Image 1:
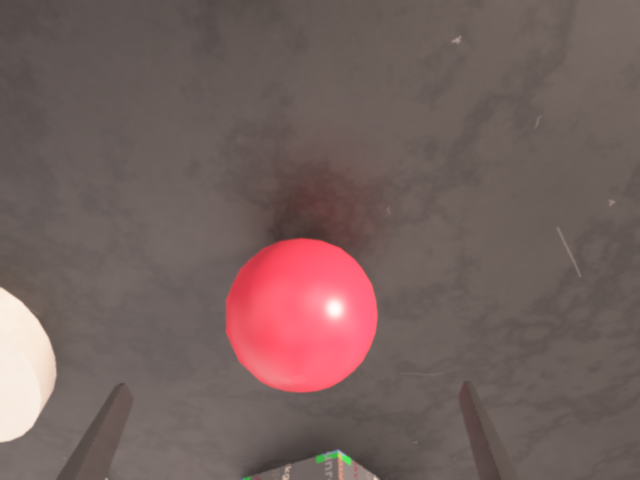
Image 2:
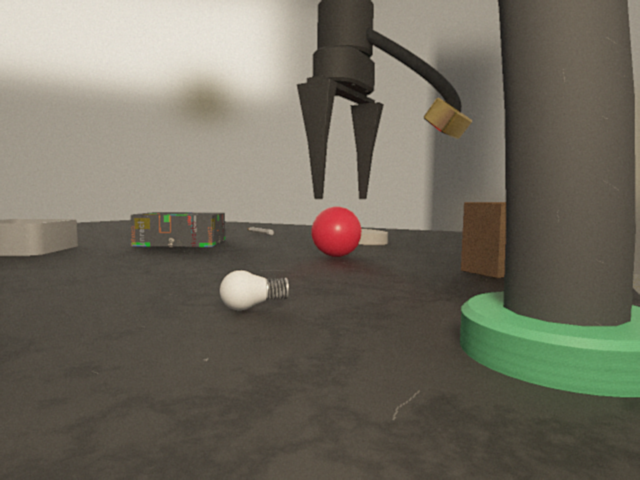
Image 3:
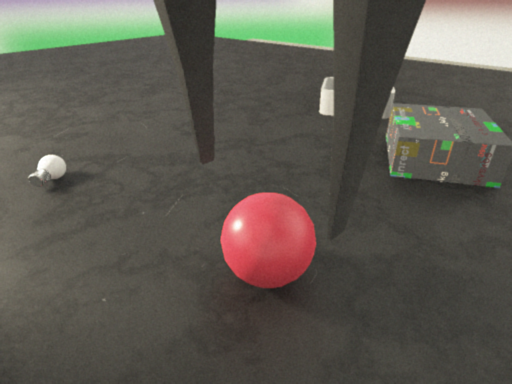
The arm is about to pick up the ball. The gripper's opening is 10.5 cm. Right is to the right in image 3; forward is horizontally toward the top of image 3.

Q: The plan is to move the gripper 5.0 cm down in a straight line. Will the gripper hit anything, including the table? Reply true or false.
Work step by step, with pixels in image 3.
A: Path of the gripper's tip: (259, 192) to (260, 258)
Height above the table: 6.8 cm to 1.8 cm
Nothing is in the way.
Answer: false
